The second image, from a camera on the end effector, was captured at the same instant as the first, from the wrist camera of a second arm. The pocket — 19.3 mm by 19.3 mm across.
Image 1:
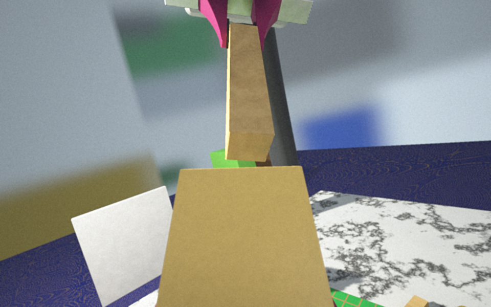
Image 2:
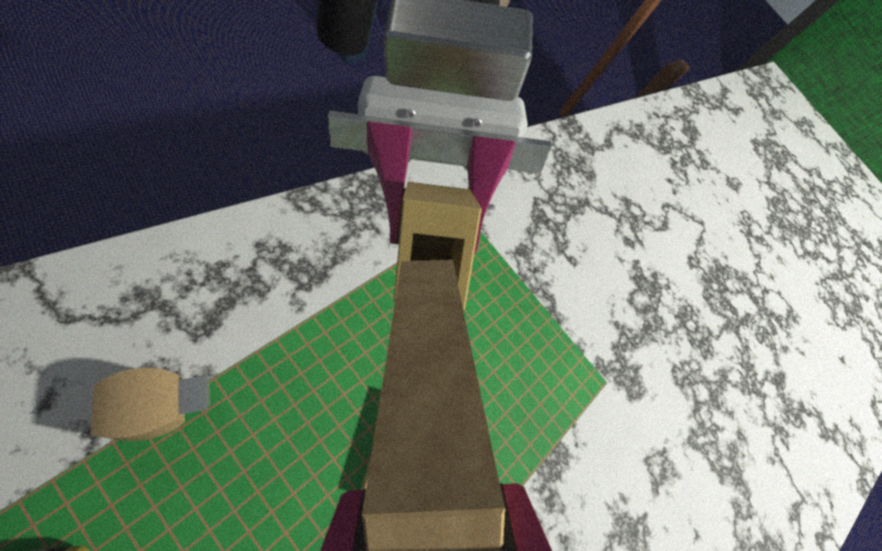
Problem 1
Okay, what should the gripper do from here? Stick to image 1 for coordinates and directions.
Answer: Turn the grasped workpiece 8 deg clockwise, as seen from its back end. Move the grasped workpiece 3.2 mm left. Then slide it straight in.
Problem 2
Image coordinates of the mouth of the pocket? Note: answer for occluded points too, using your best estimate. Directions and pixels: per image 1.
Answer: (241, 207)
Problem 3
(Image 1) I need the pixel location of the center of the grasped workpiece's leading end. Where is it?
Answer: (248, 148)
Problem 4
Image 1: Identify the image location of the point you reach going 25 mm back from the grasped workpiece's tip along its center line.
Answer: (246, 105)
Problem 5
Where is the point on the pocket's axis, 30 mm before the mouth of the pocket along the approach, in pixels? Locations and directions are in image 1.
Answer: (239, 136)
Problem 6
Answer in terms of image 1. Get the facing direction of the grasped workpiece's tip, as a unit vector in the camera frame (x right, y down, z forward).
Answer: [0.04, 0.78, -0.63]
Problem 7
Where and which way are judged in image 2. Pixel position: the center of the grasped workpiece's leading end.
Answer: (427, 284)
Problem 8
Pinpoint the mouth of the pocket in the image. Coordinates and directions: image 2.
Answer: (435, 260)
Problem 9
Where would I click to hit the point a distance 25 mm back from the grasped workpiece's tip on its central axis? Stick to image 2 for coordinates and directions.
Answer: (428, 319)
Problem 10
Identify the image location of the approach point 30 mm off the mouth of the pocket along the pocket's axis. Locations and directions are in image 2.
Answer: (438, 292)
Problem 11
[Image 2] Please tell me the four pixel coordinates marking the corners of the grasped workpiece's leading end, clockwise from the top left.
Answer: (401, 260), (452, 259), (452, 306), (403, 307)
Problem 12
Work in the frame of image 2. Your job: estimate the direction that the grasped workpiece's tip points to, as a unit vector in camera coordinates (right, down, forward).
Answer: [-0.04, -0.36, 0.93]
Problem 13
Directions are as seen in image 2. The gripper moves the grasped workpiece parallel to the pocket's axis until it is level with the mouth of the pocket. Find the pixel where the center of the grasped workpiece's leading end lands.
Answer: (427, 260)
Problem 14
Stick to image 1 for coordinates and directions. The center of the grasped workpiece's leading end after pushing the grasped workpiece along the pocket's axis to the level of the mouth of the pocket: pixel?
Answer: (251, 207)
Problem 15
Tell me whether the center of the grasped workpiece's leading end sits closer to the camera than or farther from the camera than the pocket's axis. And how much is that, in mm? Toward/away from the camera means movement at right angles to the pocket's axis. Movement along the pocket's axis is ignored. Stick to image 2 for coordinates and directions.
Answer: 0.3 mm closer
